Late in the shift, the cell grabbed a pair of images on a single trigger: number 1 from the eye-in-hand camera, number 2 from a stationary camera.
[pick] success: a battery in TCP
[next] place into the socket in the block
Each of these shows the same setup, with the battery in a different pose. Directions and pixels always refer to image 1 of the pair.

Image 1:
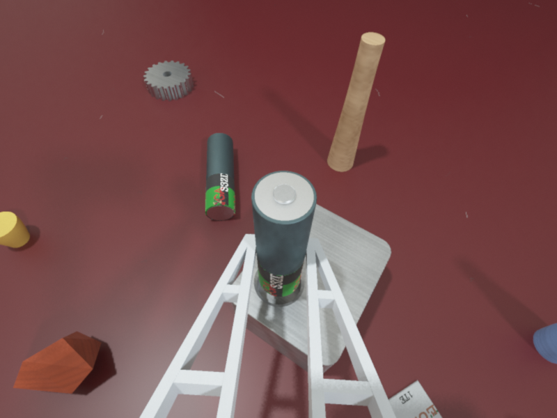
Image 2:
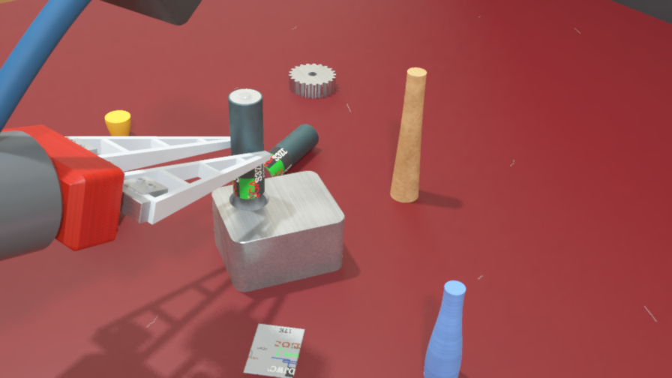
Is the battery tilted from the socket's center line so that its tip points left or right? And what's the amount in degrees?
0°

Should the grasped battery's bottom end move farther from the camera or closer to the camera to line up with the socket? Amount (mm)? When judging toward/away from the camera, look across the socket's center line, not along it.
0 mm

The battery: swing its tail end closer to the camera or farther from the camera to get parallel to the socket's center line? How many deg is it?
0°
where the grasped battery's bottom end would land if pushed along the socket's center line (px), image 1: x=279, y=281

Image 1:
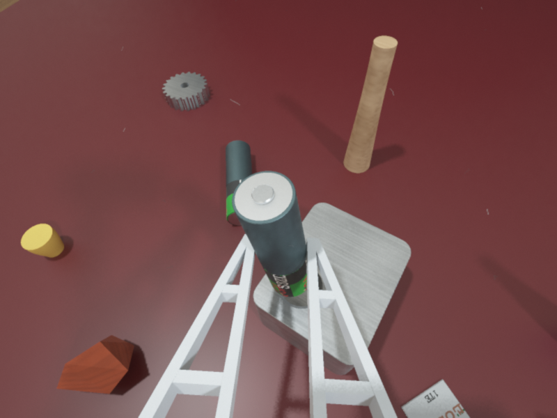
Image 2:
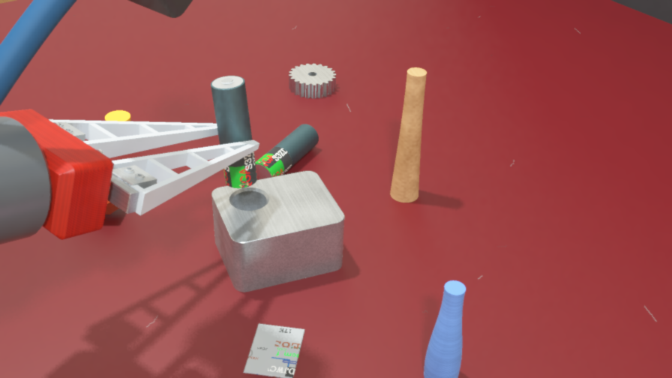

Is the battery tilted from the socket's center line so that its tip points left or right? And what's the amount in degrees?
right, 7°

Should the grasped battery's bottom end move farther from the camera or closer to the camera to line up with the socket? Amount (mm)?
farther, 1 mm

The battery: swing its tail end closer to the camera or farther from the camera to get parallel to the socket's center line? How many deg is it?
0°
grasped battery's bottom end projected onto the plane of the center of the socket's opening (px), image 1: x=291, y=285
